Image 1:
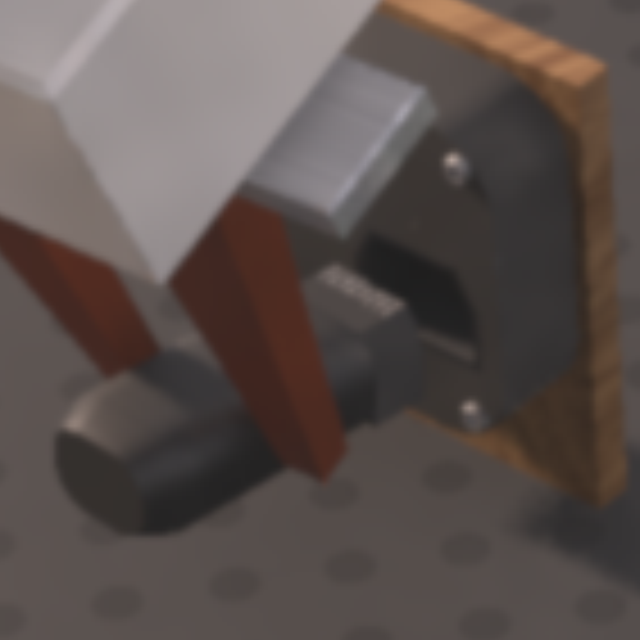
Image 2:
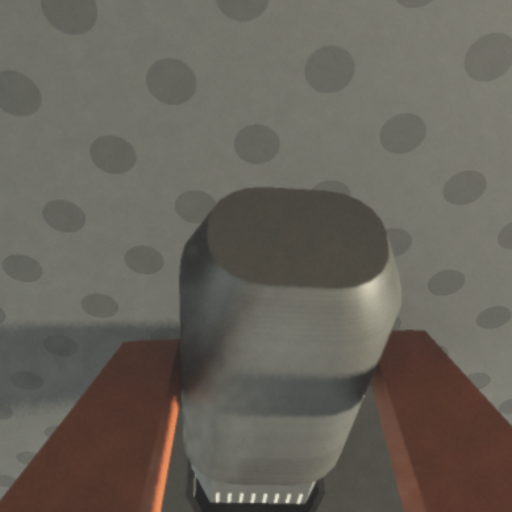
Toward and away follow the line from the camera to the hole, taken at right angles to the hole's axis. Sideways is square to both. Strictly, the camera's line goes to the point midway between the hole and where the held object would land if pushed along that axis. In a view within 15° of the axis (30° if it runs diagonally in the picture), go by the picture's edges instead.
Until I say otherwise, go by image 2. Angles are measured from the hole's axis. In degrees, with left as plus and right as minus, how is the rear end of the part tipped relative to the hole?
-4.4°
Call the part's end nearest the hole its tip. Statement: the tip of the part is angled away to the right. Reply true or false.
false
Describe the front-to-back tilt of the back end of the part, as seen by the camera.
Leaning toward the camera
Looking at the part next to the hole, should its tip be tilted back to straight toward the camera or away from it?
Its tip should be tilted back toward the camera.
